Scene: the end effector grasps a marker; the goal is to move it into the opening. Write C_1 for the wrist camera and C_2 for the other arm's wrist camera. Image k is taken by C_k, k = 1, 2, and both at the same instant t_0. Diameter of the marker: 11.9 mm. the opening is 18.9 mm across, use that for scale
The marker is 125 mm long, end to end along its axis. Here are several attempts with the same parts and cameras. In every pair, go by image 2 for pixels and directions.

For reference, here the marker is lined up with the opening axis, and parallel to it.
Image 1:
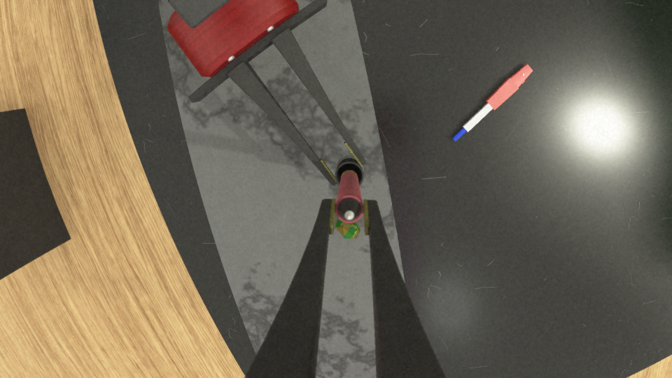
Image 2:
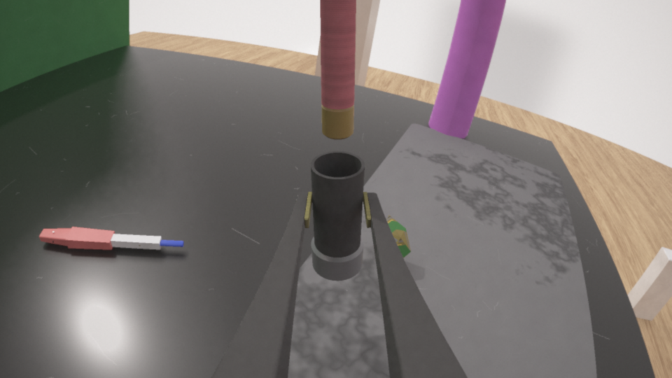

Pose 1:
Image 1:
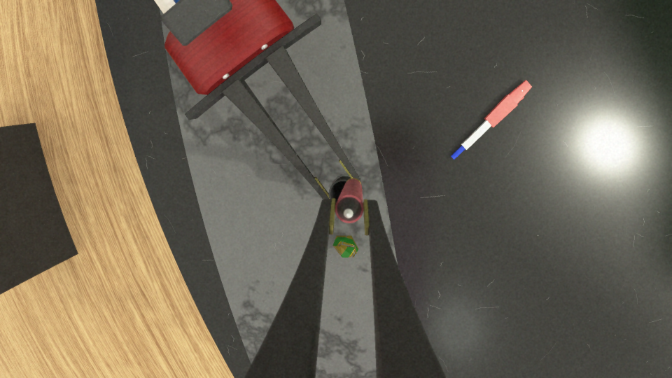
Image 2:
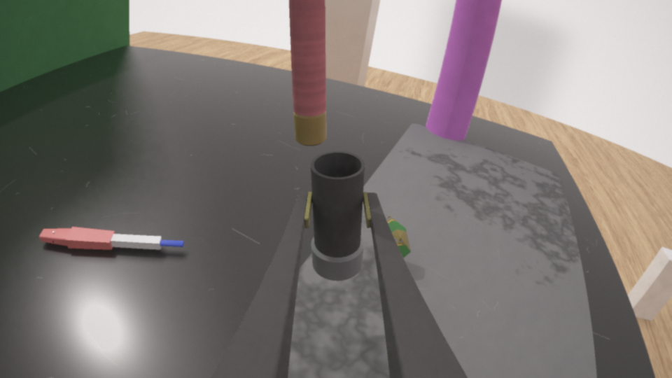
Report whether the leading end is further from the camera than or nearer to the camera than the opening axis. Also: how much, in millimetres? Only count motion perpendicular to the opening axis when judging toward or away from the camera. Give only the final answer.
0.6 mm nearer
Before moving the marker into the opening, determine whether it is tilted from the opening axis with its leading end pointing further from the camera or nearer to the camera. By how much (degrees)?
0 degrees
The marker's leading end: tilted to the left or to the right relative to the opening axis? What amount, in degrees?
0 degrees
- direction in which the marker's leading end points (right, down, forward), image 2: [0.00, 0.82, 0.57]
